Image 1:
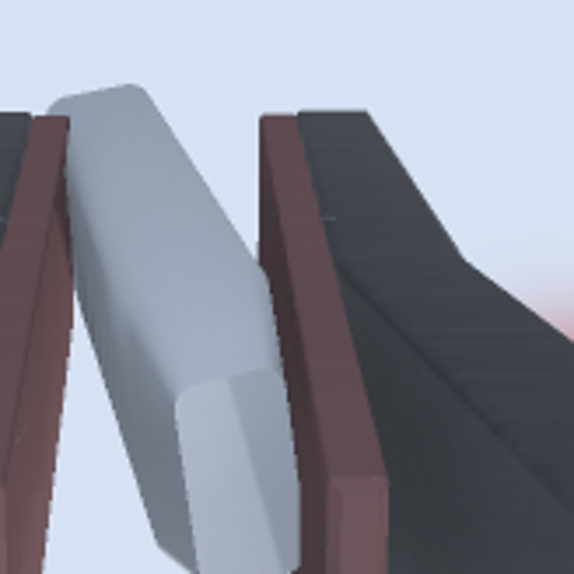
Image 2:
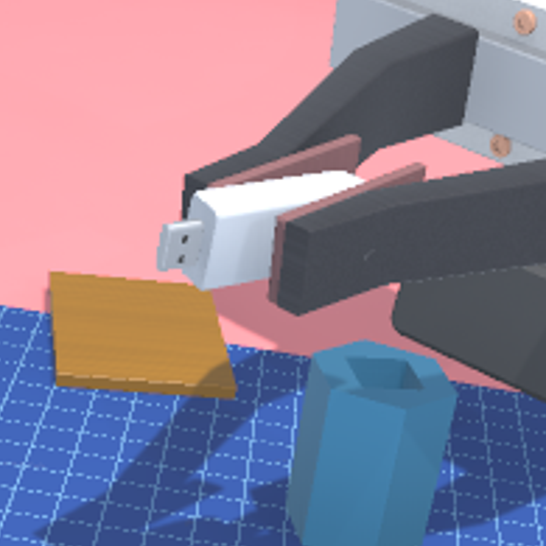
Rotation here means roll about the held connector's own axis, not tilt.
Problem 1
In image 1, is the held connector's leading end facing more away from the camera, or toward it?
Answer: Away
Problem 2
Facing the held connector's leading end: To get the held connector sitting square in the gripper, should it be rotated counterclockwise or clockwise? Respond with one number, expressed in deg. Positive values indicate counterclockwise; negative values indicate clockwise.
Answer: 8
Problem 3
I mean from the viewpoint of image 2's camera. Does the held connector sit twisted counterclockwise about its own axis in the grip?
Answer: No
